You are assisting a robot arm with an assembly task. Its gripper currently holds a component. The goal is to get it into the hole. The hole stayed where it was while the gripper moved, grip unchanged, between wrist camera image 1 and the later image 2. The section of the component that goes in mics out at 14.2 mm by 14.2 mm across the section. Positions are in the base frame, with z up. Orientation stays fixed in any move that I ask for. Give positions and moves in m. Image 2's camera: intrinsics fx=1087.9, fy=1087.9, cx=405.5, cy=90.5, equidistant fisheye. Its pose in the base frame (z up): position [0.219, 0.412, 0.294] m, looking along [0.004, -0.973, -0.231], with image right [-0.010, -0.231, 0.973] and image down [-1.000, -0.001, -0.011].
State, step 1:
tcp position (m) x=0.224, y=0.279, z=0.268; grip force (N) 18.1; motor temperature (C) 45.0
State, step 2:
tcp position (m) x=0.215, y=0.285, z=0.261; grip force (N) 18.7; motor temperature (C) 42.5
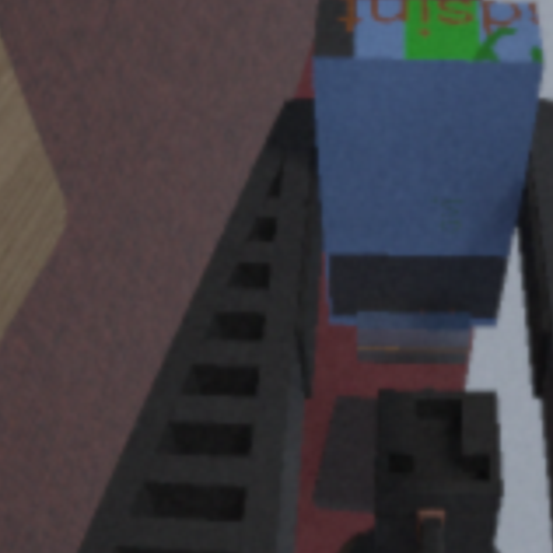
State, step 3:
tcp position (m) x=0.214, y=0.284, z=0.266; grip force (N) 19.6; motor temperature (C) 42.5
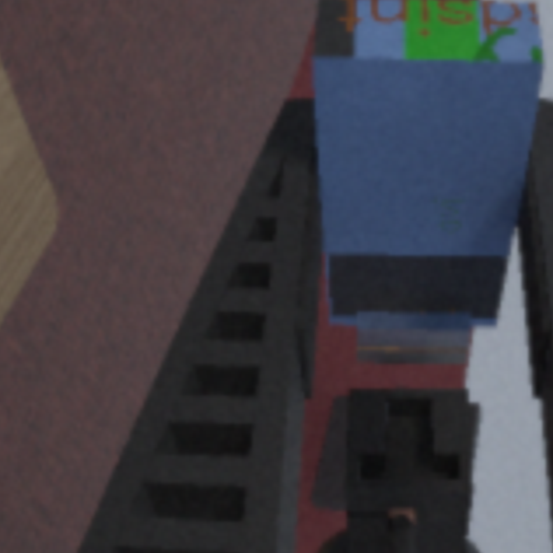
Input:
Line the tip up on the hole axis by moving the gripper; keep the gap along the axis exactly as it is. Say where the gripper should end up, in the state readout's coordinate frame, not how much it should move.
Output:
x=0.212, y=0.286, z=0.266
